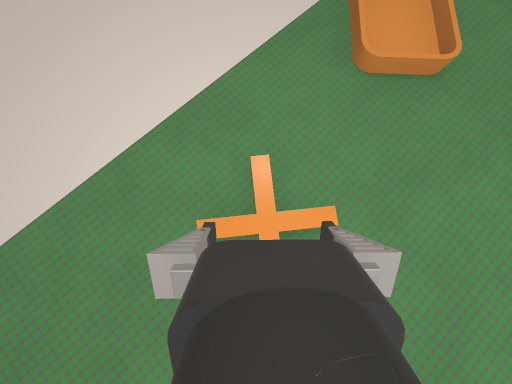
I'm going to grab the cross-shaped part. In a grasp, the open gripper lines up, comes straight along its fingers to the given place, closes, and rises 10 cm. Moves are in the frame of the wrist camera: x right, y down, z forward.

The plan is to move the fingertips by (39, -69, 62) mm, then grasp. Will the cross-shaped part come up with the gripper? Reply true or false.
false

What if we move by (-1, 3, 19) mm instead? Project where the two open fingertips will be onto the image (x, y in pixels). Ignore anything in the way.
(219, 231) and (312, 230)

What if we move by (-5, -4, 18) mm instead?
(214, 223) and (307, 223)

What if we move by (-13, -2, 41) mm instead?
(211, 221) and (293, 220)

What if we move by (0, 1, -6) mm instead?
(214, 235) and (322, 234)

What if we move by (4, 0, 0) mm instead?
(220, 232) and (325, 231)

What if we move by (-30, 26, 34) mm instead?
(191, 253) and (276, 252)
